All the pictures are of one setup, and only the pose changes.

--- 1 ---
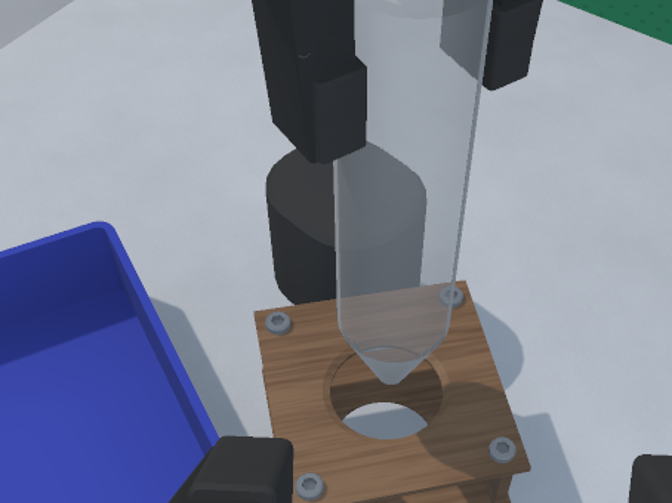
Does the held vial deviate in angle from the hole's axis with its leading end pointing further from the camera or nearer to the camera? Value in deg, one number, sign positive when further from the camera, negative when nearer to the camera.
0
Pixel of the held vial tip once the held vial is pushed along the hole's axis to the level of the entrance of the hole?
x=389, y=392

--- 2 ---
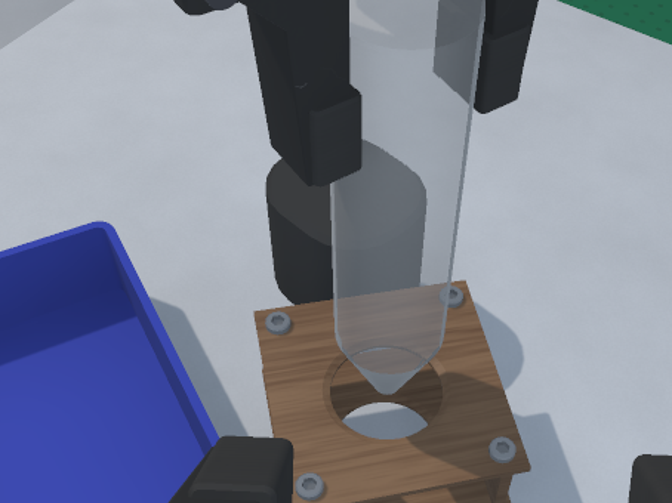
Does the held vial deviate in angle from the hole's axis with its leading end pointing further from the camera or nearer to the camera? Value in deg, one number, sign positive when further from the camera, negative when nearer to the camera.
0
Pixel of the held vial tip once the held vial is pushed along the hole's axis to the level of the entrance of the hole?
x=386, y=388

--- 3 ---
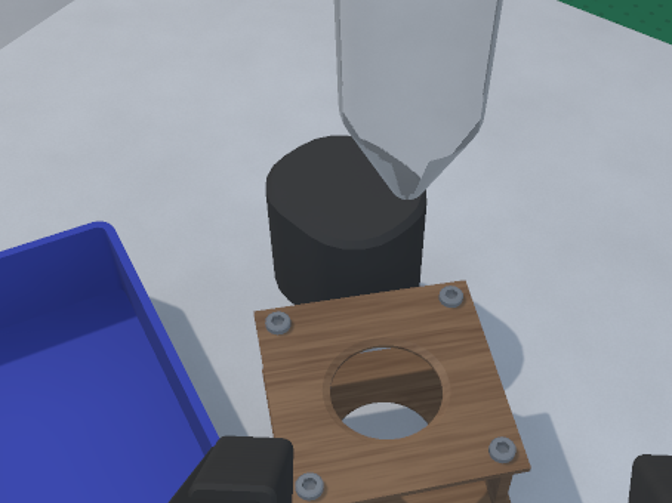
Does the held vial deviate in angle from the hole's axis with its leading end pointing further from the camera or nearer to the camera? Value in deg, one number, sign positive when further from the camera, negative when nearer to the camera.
8
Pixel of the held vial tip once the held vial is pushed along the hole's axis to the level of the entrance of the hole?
x=395, y=383

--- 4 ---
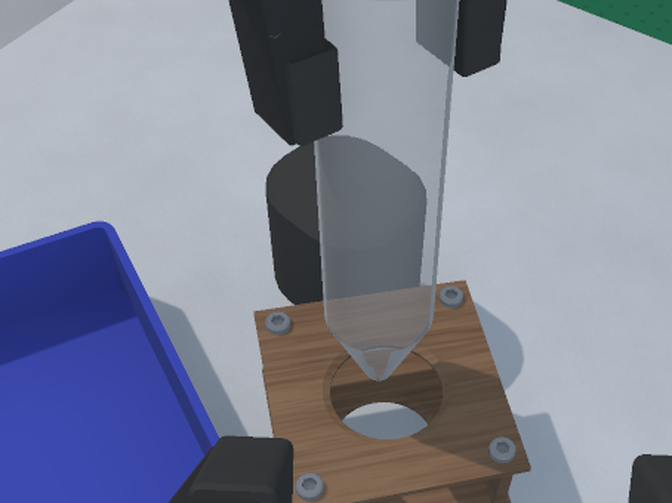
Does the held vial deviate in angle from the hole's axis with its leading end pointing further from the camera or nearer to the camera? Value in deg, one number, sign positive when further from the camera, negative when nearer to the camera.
-3
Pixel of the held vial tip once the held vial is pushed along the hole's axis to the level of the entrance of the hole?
x=378, y=380

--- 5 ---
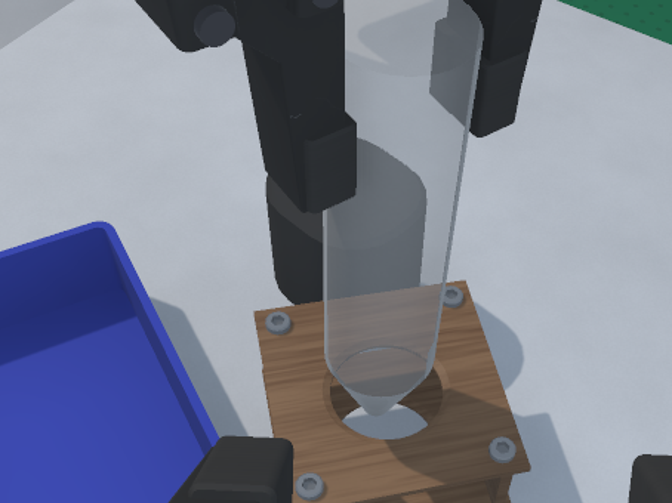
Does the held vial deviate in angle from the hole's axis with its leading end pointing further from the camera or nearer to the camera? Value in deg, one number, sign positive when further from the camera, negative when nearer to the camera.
-1
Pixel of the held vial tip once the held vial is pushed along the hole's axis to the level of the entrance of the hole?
x=376, y=405

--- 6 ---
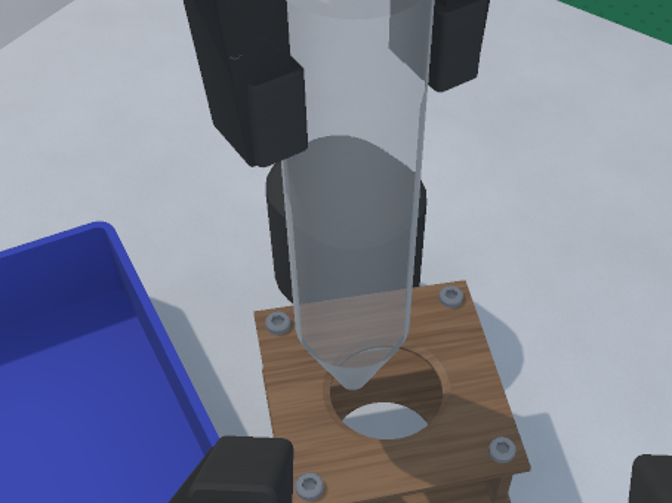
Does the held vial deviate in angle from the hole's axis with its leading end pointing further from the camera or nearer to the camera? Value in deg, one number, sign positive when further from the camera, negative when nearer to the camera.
0
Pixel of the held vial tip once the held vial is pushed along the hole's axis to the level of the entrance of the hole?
x=352, y=399

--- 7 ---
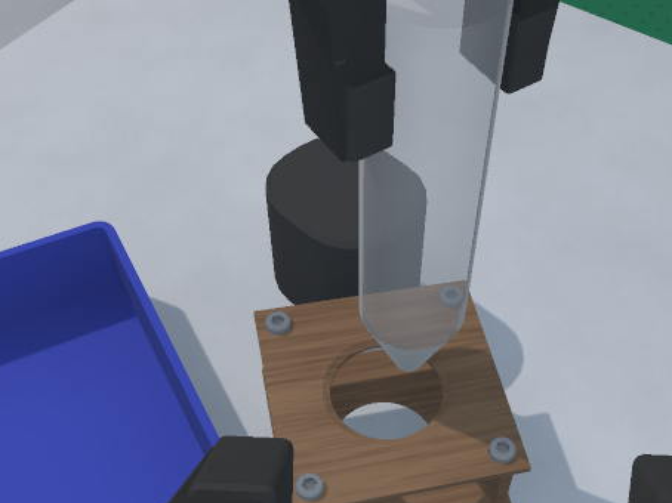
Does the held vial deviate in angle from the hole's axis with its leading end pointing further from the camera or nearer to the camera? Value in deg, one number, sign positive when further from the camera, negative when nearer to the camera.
0
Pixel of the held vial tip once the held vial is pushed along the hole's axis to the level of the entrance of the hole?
x=408, y=364

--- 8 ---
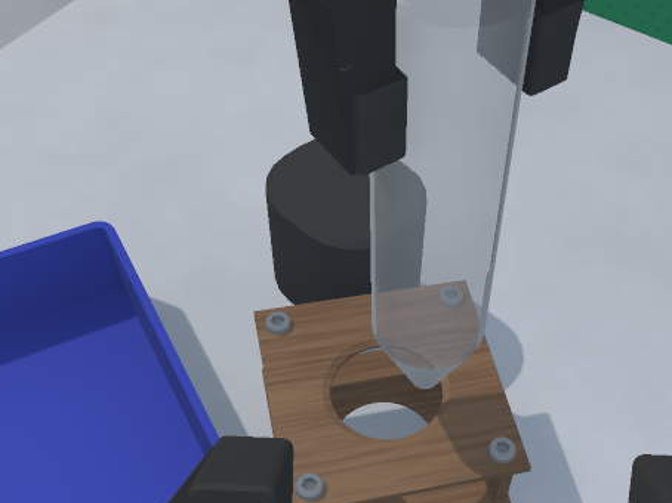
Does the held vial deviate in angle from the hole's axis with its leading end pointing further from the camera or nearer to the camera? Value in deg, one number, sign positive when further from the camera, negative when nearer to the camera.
1
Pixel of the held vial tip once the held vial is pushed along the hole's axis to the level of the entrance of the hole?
x=422, y=400
